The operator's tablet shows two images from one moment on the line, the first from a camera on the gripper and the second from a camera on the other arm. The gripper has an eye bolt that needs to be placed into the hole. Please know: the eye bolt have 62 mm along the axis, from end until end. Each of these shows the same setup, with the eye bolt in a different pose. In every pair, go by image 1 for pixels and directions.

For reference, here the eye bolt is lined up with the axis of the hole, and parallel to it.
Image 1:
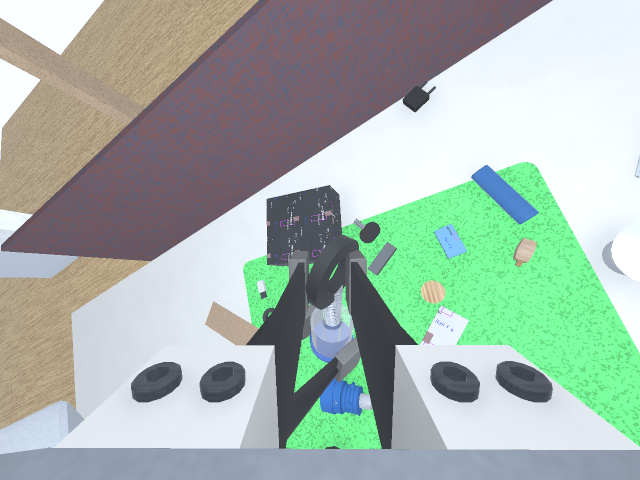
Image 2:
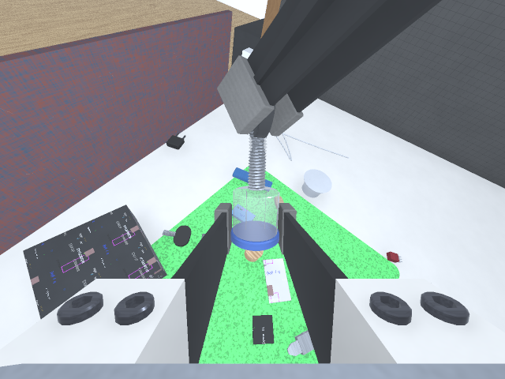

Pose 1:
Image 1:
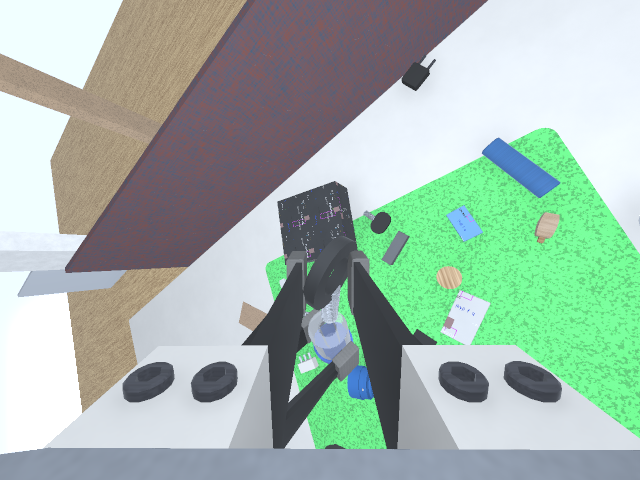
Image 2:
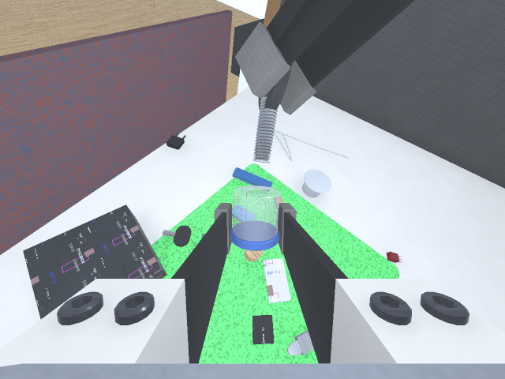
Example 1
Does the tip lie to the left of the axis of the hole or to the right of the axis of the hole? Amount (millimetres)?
3.5 mm right

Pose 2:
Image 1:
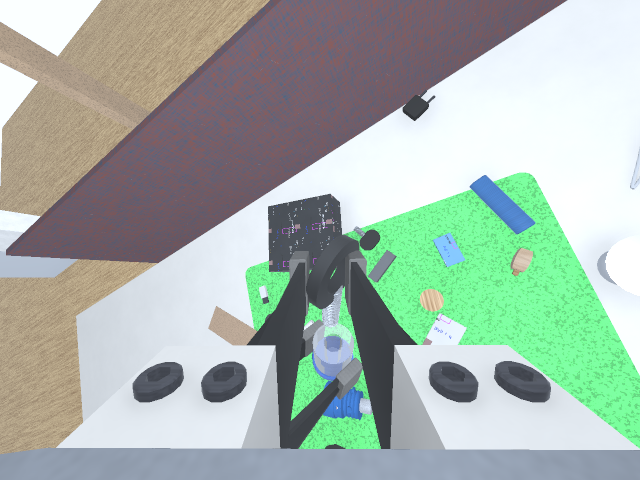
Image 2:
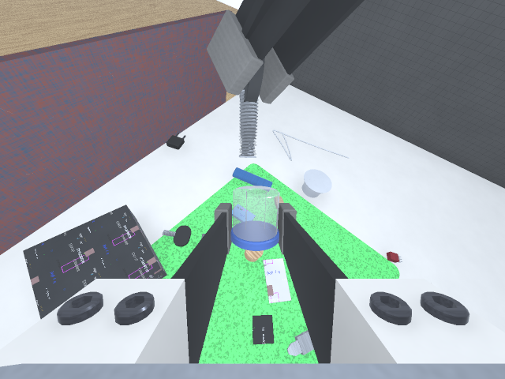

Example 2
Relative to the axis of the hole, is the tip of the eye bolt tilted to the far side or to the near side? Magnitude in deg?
1° to the near side

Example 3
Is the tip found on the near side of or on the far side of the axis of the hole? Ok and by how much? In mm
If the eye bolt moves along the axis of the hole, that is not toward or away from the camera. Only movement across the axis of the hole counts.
5.2 mm to the far side

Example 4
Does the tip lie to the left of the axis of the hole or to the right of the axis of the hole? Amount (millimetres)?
2.3 mm left
